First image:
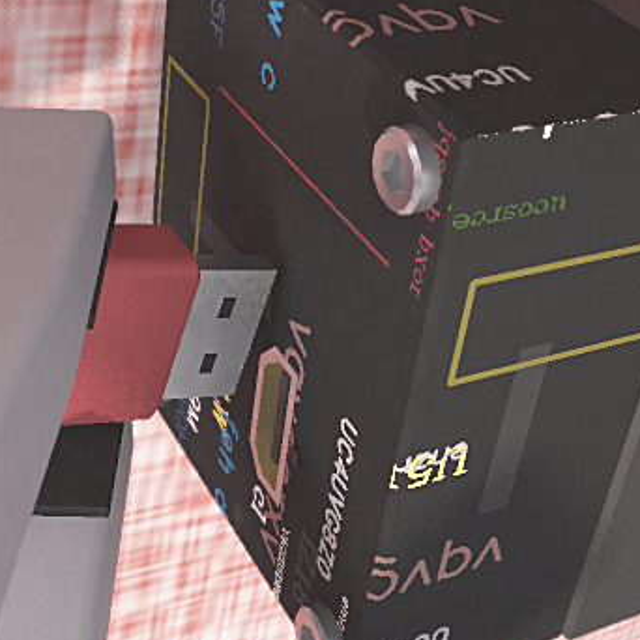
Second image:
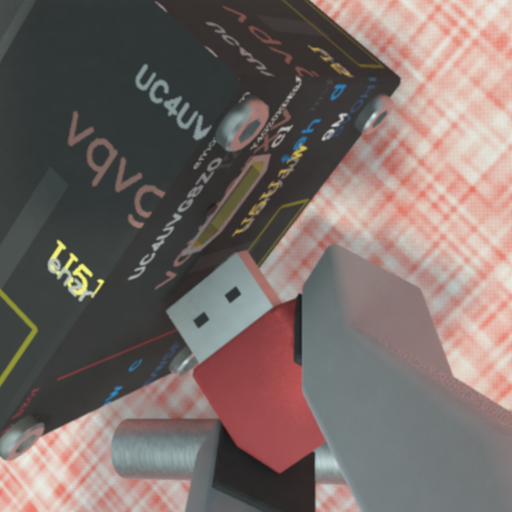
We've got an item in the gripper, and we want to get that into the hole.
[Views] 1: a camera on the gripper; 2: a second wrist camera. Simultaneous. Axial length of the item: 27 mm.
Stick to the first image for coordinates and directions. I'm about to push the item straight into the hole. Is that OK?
No. Tilt the item's tail end 8° down in the image and 10° away from the camera, pivoting on its tip. Shift the item 9.9 mm down in the image and 5.7 mm away from the camera. Then push it straight in.
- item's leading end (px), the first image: [245, 320]
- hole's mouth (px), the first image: [271, 420]
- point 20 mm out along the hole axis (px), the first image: [77, 468]
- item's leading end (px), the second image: [208, 278]
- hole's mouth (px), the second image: [230, 204]
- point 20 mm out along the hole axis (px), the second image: [342, 309]
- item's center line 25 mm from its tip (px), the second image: [312, 436]
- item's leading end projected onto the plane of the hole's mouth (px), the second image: [193, 264]
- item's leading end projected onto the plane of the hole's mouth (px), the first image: [272, 315]
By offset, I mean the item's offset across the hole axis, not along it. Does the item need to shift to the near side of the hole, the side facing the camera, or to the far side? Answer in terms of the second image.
near
